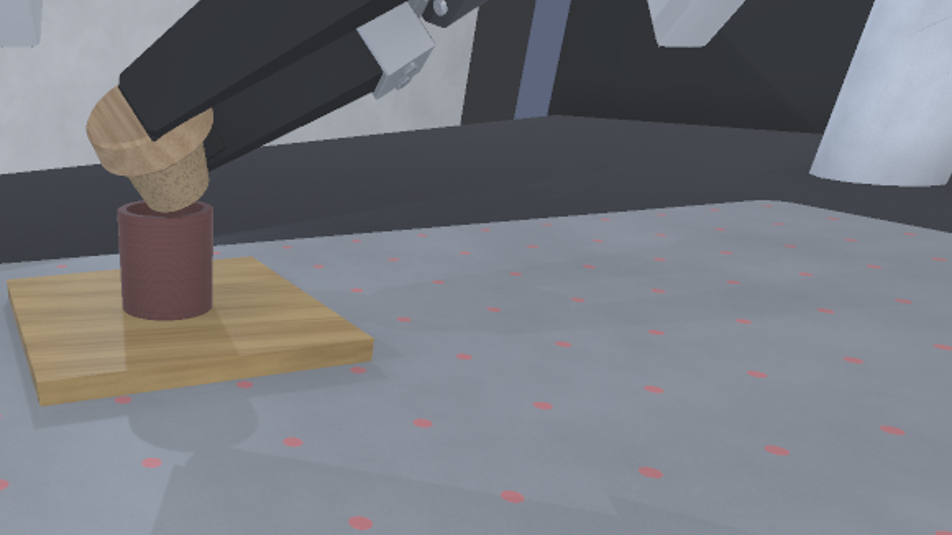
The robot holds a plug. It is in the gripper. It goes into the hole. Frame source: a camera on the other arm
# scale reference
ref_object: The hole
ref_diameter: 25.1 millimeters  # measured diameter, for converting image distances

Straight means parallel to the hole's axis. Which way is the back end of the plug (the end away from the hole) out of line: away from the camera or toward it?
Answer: Toward it

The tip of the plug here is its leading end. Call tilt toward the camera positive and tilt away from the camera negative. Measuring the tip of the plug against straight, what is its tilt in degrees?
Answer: -26°

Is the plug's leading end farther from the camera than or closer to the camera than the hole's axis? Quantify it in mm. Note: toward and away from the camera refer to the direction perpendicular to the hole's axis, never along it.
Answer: Can't tell exactly from this view: somewhere between 15.0 mm closer and 4.0 mm closer. I'd look again from closer, or from another side.

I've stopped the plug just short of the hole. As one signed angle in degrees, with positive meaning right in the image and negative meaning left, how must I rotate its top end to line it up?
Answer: 18°

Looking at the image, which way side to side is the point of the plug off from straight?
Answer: Right

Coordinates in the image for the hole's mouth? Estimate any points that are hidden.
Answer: [165, 208]

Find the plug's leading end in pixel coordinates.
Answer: [177, 189]

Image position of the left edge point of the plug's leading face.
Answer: [145, 198]

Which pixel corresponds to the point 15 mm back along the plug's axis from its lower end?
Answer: [159, 146]

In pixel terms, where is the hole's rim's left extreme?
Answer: [126, 208]

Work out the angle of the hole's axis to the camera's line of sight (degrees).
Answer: 79 degrees

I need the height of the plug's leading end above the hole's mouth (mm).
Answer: 7.9 mm

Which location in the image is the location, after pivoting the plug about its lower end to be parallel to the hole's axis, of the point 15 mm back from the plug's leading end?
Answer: [176, 135]

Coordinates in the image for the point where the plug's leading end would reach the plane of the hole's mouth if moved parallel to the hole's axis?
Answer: [177, 215]
